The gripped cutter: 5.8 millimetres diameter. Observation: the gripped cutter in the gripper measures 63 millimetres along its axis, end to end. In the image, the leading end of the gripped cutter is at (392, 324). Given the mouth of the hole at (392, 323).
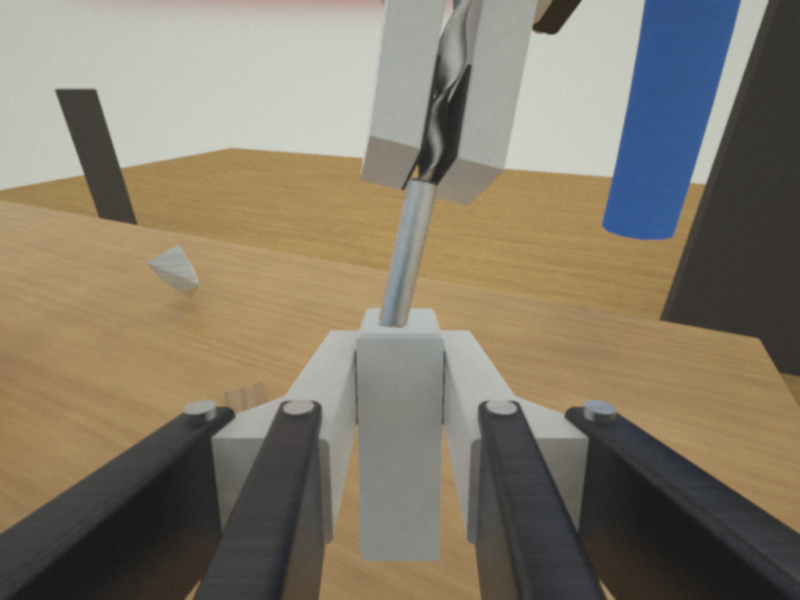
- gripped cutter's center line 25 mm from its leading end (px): (419, 198)
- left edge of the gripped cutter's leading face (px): (380, 322)
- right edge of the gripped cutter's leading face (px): (403, 326)
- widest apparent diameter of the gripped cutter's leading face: 23 px
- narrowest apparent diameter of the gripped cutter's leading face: 5 px
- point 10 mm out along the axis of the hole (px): (392, 282)
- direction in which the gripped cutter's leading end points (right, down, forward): [-0.21, 0.96, 0.16]
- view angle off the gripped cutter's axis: 77.4°
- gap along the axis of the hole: 4.4 mm
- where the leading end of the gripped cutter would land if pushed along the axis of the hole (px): (392, 345)
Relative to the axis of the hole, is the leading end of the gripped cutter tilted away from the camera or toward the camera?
toward
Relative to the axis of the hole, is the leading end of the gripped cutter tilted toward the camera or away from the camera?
toward
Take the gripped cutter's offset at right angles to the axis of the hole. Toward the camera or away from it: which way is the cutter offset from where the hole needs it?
Toward
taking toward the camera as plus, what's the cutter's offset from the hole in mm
+17.4 mm
